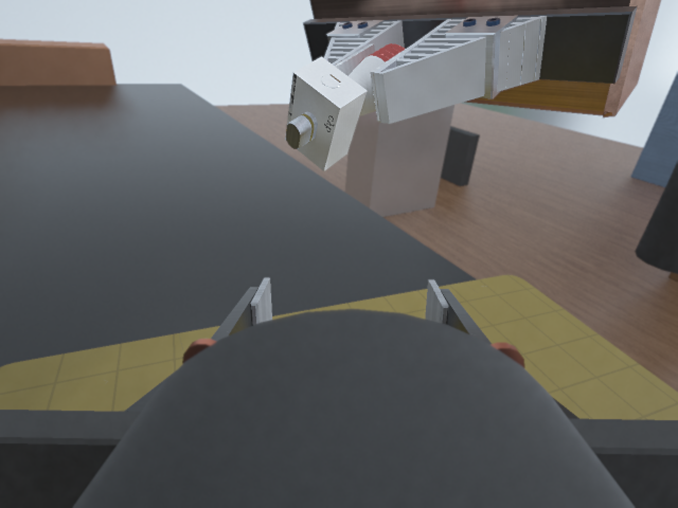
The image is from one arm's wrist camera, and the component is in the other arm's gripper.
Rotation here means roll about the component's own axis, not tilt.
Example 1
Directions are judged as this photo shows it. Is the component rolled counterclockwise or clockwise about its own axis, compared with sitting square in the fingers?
clockwise
